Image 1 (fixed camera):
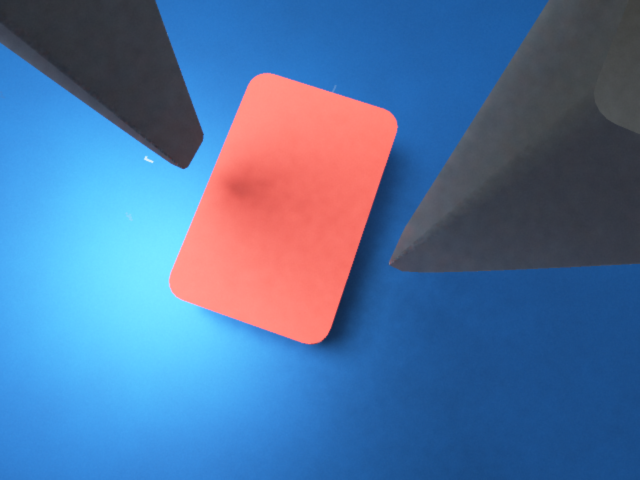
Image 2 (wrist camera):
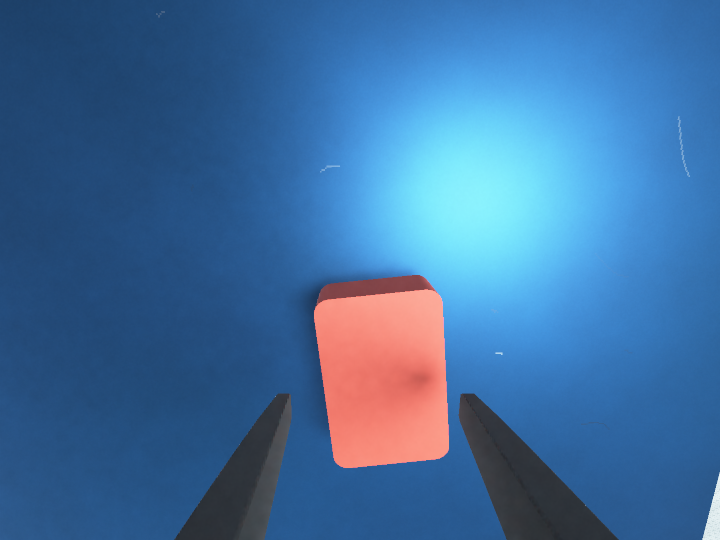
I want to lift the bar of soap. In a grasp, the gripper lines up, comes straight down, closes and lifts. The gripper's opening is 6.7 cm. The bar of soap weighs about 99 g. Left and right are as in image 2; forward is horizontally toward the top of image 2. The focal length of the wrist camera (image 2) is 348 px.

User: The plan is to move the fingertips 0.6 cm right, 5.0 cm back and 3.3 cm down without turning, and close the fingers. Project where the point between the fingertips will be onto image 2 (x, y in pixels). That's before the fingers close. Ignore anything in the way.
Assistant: [381, 451]

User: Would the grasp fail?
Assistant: Yes

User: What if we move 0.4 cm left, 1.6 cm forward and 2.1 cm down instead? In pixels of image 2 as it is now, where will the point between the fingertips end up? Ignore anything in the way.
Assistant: [363, 343]

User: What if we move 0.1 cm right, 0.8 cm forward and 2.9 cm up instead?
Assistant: [384, 438]

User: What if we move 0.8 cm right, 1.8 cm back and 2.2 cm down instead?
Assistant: [390, 408]
